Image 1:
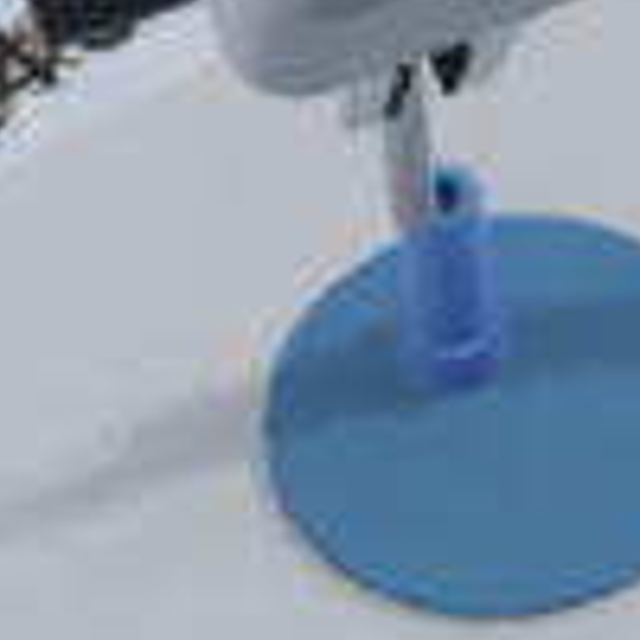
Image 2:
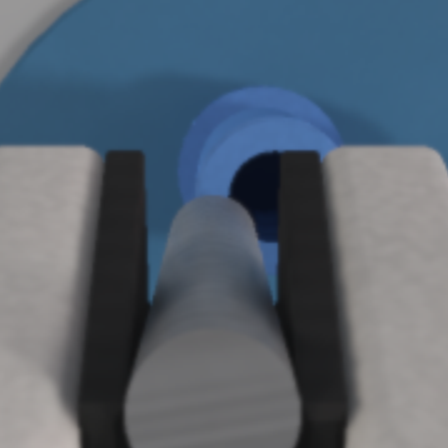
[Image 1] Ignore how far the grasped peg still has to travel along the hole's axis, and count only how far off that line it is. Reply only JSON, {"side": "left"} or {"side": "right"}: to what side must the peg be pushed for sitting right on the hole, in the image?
{"side": "right"}

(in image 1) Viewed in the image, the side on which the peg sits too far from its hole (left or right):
Left

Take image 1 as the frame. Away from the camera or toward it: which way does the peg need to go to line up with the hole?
away
